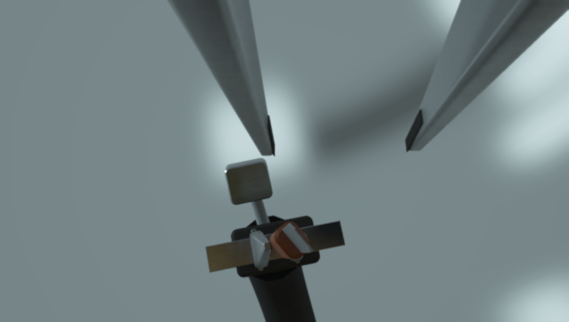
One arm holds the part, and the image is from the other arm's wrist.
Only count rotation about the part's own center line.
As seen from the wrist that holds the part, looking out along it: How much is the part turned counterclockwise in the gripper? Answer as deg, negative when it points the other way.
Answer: -30
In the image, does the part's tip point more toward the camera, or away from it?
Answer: toward
